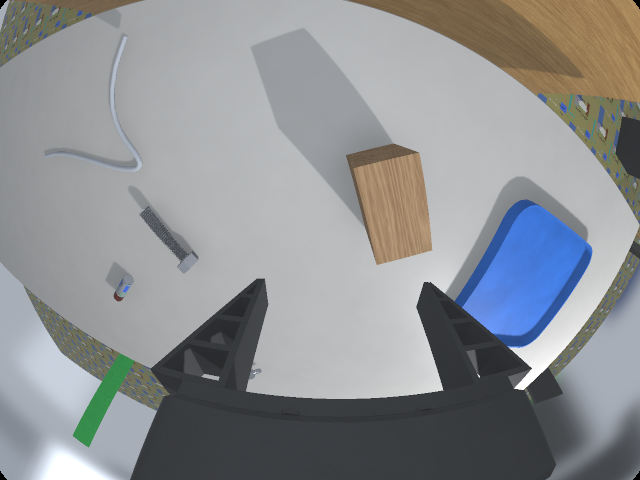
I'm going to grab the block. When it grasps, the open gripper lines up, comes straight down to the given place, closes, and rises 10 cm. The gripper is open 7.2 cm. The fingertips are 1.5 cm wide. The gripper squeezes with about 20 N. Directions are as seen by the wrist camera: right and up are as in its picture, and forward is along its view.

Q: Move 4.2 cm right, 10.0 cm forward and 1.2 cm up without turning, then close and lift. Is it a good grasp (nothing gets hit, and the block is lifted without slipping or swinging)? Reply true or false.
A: false

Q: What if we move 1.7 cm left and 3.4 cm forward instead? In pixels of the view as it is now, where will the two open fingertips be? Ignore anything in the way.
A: (251, 279) and (371, 284)

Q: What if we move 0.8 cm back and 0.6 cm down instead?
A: (263, 309) and (425, 312)

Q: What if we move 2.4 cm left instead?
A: (218, 289) and (370, 297)

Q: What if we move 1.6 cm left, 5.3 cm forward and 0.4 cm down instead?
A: (260, 280) and (366, 284)
